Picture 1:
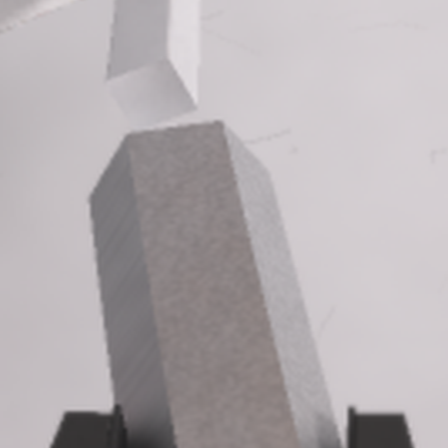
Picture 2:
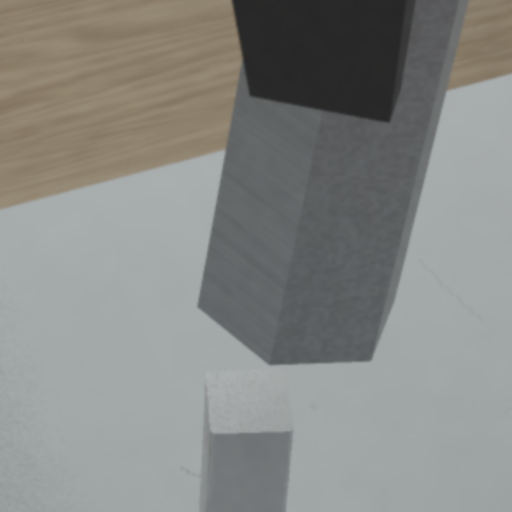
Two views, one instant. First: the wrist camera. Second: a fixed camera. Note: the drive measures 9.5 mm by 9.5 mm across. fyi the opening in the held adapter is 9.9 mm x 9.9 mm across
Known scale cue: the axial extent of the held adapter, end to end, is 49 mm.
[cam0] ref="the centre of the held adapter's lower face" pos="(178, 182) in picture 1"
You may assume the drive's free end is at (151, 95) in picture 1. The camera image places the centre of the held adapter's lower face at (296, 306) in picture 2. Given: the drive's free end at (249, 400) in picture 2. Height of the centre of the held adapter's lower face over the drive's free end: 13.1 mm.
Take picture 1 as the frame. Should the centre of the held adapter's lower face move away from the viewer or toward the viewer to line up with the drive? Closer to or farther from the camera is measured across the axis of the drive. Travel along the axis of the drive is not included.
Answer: toward
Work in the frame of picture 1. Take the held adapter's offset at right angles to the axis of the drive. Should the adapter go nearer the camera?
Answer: Yes
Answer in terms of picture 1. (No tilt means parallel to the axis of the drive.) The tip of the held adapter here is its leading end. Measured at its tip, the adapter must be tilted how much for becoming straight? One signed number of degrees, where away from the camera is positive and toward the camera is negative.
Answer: +3°
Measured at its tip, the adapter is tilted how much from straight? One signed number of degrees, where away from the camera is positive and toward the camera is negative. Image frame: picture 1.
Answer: -3°
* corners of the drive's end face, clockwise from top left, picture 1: (103, 82), (168, 57), (198, 109), (135, 132)
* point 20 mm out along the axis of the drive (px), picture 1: (144, 199)
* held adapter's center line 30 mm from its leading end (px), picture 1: (217, 378)
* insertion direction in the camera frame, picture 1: [-0.07, -0.76, 0.64]
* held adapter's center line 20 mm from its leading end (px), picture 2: (328, 159)
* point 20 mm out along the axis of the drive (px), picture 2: (258, 276)
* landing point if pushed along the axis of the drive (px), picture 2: (289, 385)
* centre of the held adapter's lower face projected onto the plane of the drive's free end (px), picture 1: (181, 116)
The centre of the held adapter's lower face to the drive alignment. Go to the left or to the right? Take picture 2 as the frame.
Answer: left
